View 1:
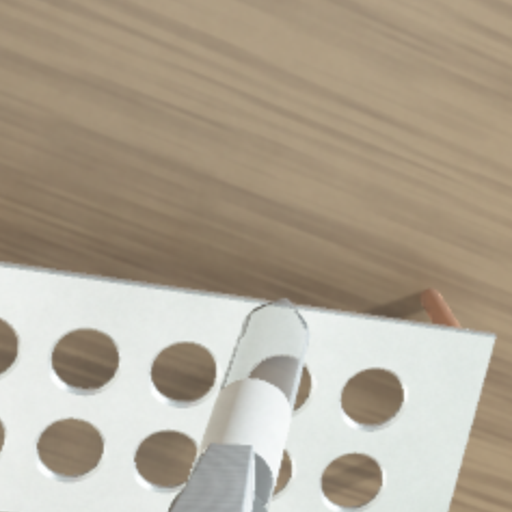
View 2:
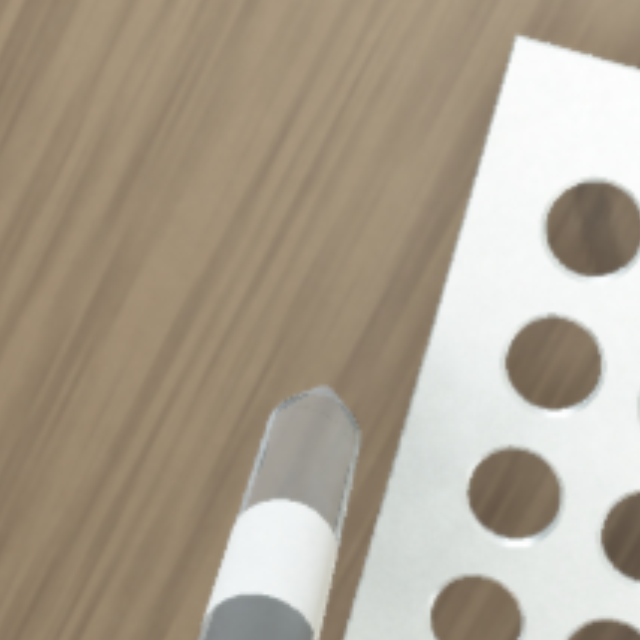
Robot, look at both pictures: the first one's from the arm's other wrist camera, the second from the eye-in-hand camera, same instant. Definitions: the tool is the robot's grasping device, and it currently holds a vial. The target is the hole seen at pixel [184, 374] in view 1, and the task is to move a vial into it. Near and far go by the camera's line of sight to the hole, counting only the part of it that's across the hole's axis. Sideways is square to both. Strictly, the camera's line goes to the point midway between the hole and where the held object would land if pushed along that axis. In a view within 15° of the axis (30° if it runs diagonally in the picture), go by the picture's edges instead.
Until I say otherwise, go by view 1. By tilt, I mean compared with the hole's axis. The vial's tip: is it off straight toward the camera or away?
Toward, by 3°.
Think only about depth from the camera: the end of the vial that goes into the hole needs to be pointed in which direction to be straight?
Away from the camera
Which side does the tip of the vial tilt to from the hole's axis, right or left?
Right
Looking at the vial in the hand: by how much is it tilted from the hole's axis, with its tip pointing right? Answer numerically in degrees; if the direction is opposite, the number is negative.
15
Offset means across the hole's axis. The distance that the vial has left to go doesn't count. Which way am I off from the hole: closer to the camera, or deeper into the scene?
Closer to the camera.
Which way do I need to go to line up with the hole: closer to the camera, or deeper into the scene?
Deeper into the scene.
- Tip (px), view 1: (283, 305)
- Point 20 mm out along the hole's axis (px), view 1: (189, 419)
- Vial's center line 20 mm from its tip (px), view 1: (267, 359)
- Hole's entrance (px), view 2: (513, 496)
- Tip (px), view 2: (324, 395)
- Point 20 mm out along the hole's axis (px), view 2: (498, 537)
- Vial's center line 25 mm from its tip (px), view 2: (297, 493)
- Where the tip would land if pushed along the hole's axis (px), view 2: (357, 360)
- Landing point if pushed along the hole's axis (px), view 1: (269, 260)
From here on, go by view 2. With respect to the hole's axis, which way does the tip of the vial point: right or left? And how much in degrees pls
Left, 11°
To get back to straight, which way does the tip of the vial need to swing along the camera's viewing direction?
Away from the camera
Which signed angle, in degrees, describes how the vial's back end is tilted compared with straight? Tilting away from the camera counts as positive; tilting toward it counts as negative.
+11°
